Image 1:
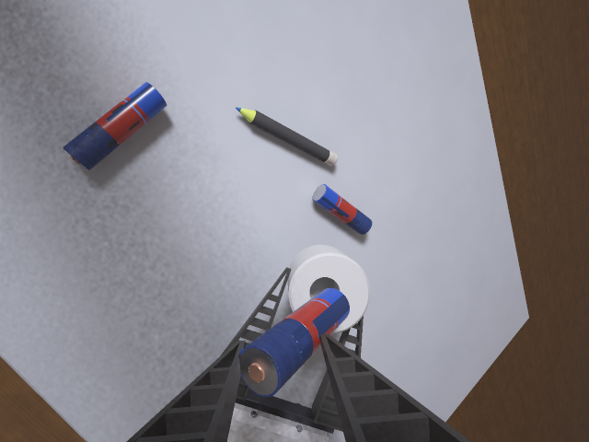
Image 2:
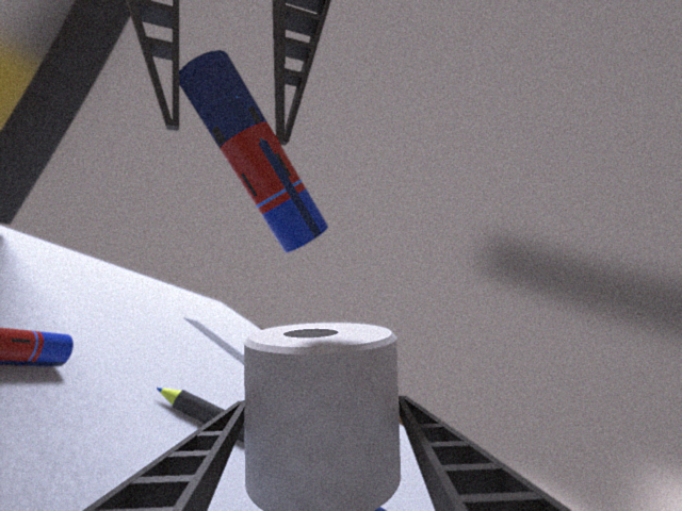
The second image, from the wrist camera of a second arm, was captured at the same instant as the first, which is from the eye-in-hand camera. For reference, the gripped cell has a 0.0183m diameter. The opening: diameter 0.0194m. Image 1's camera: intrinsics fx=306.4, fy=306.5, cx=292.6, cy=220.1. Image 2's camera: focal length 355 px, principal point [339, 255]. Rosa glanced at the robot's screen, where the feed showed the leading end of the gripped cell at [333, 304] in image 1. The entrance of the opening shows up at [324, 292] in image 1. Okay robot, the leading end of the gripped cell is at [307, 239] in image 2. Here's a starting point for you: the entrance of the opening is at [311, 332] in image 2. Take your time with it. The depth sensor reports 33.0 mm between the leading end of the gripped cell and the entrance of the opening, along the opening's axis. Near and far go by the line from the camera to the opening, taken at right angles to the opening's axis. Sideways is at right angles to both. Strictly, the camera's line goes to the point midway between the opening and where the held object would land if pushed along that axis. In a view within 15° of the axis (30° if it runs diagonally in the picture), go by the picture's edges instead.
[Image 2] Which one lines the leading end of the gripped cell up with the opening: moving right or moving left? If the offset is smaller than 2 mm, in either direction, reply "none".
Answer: none
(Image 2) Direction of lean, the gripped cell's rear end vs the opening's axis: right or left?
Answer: Left
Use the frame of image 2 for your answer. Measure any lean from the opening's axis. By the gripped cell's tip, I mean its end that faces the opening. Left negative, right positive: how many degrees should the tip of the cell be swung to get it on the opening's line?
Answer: -30°
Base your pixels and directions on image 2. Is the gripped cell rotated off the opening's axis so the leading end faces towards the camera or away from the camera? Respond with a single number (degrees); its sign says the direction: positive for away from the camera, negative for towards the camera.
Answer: 16
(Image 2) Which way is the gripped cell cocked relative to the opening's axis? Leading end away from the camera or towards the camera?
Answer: Away
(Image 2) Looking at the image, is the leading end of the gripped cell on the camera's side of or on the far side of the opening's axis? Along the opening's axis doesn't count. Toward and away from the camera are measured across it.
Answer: Far side
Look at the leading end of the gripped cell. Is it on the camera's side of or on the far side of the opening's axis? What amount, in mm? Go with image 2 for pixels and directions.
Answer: 2 mm to the far side
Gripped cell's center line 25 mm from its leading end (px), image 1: [311, 324]
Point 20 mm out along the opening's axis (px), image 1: [329, 301]
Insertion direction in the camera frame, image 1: [-0.04, -0.04, 1.00]
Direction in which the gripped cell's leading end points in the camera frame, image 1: [0.51, -0.12, 0.85]
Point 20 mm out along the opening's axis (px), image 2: [310, 275]
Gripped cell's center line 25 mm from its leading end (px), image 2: [269, 178]
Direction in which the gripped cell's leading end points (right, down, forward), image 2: [0.49, 0.84, 0.23]
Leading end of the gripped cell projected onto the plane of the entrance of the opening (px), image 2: [308, 332]
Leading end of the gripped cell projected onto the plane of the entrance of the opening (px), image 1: [324, 288]
